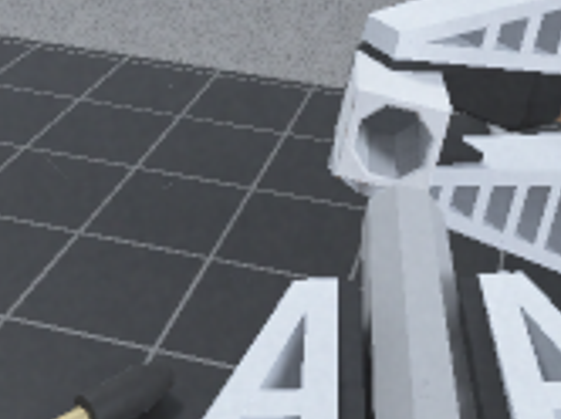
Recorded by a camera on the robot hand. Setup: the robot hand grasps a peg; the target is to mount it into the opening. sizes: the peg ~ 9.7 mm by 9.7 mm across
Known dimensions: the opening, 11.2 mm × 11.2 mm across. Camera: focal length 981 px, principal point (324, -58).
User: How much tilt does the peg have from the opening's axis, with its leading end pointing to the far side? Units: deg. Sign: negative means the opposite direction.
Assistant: -7
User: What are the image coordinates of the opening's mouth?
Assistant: (392, 143)
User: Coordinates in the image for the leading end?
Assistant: (402, 220)
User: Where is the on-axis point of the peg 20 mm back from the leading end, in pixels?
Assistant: (411, 320)
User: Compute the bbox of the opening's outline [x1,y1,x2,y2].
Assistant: [354, 107, 430, 179]
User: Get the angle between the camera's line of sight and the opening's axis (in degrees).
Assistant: 20
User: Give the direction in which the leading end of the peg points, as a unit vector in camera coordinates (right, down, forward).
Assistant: [0.03, -0.26, 0.97]
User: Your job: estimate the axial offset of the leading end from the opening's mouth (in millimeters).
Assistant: 27
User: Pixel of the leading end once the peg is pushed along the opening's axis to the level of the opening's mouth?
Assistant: (394, 145)
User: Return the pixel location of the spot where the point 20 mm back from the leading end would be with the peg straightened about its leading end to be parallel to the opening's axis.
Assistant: (411, 301)
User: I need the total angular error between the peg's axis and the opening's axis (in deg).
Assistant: 7
